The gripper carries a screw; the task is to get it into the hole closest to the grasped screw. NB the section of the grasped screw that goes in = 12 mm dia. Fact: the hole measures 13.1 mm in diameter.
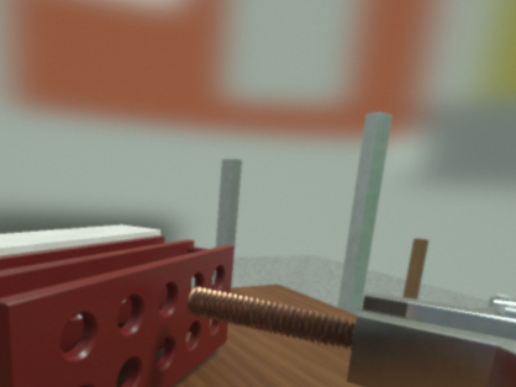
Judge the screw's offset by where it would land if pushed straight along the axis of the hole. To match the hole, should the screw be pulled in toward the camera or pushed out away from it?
Pulled in
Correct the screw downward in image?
Yes
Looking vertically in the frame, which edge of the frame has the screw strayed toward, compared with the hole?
The top edge
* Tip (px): [193, 300]
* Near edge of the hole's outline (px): [160, 297]
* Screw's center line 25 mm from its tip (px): [250, 312]
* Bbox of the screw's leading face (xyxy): [186, 287, 200, 314]
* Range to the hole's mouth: 15.8 cm
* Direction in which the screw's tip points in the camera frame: [-0.90, -0.16, 0.40]
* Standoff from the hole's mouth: 11 mm
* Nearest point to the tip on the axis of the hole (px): [190, 304]
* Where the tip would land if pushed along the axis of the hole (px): [171, 296]
